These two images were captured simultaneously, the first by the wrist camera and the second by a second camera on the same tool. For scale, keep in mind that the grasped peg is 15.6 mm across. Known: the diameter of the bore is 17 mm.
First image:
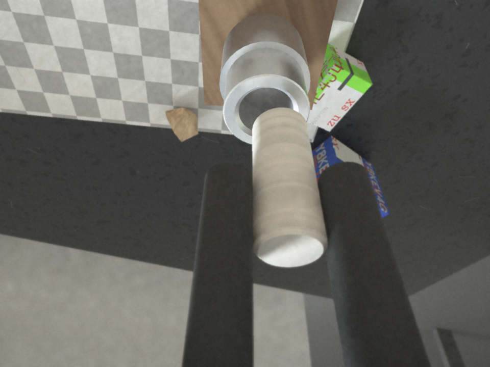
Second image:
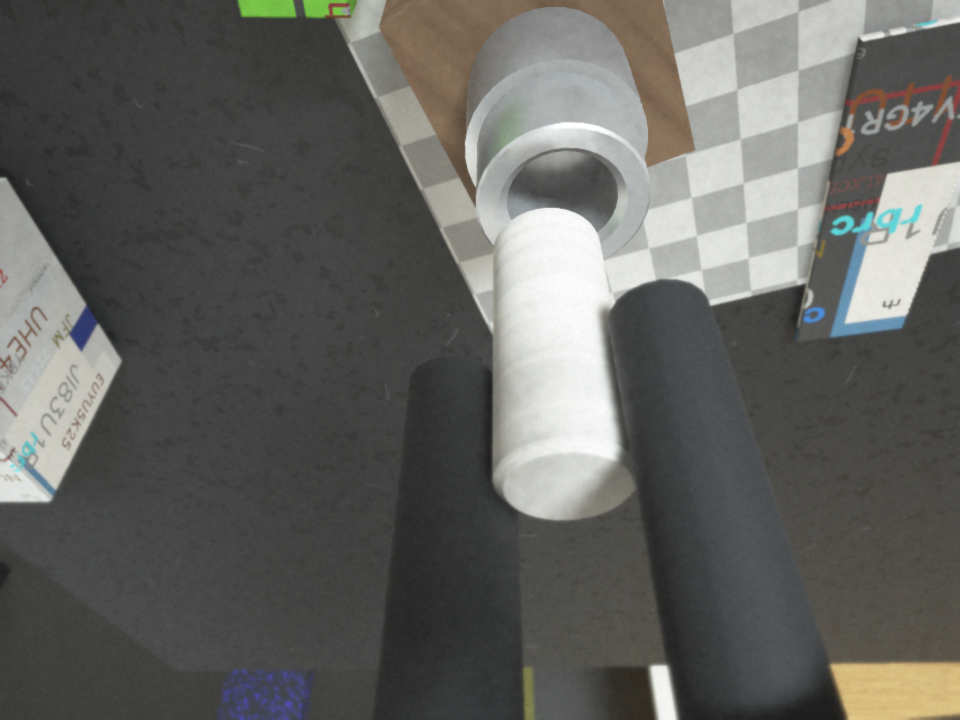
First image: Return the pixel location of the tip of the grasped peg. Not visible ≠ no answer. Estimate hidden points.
(279, 127)
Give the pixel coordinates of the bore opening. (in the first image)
(266, 114)
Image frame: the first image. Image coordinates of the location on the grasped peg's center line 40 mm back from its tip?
(290, 250)
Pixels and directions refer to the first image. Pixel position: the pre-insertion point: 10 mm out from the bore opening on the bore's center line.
(267, 135)
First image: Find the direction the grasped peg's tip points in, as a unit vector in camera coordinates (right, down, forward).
[0.01, -0.75, 0.66]
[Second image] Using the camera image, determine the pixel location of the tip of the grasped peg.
(545, 248)
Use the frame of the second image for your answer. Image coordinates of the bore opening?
(562, 206)
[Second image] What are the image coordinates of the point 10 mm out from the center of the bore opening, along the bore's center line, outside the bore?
(568, 247)
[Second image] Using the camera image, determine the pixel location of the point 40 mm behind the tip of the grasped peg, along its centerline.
(567, 485)
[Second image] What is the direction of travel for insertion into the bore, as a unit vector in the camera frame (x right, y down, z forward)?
[0.01, -0.75, 0.67]
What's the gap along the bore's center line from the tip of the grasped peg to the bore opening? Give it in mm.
7 mm
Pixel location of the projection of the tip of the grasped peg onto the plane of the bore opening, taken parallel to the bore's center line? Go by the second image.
(543, 218)
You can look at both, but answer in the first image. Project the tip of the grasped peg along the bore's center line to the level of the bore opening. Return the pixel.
(277, 112)
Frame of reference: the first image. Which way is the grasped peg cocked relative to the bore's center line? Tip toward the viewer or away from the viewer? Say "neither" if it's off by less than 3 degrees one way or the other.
neither
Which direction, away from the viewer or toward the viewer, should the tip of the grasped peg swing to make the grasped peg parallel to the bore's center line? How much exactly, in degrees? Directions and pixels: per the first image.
away, 1 degree
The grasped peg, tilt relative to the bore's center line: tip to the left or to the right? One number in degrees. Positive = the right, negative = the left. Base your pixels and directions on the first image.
0
